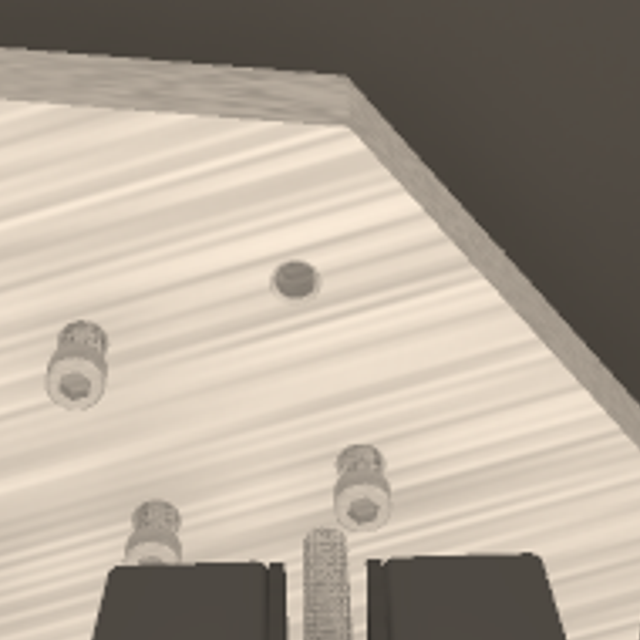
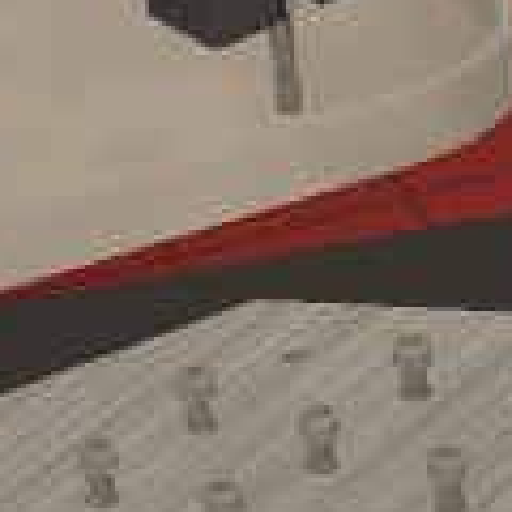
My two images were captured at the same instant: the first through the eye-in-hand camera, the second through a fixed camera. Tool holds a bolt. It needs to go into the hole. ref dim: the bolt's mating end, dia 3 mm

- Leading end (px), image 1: (325, 543)
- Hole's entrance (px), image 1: (295, 283)
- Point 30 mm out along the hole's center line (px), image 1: (296, 492)
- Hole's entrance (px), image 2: (293, 353)
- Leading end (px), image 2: (289, 109)
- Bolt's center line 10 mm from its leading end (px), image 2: (281, 32)
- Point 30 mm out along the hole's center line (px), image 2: (267, 128)
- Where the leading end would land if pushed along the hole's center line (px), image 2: (317, 354)
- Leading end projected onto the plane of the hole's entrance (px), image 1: (319, 307)
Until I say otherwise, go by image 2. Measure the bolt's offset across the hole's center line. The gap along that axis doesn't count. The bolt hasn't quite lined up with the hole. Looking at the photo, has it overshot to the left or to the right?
It has overshot to the right.
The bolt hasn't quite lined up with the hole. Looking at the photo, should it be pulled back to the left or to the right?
It should be pulled back to the left.
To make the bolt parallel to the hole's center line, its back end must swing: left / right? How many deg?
0°
